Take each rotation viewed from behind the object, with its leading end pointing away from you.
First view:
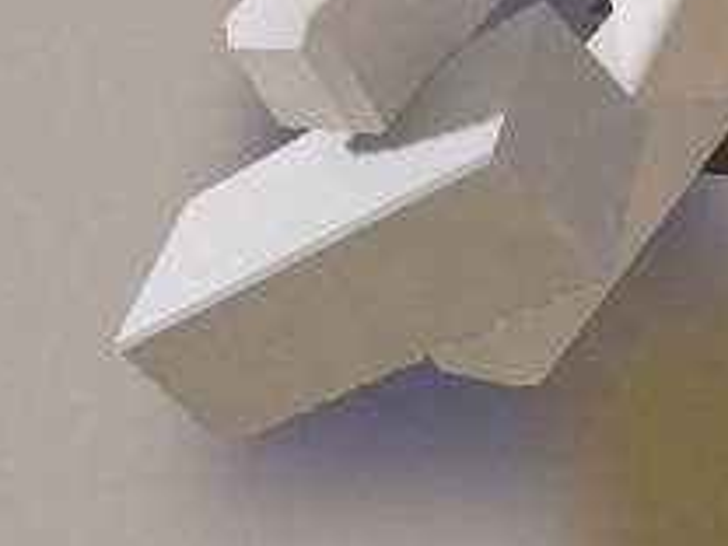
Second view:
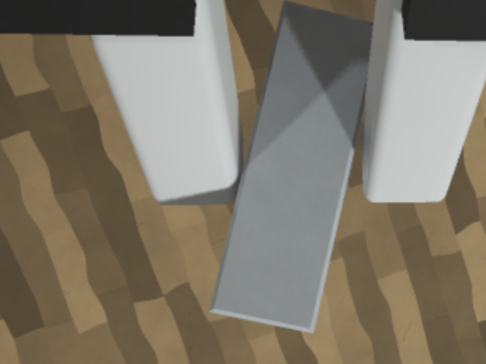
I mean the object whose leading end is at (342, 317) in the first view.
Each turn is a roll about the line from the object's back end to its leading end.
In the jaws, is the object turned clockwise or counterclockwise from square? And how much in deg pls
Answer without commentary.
14 degrees clockwise
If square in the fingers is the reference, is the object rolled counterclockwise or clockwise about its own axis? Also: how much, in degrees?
14 degrees clockwise
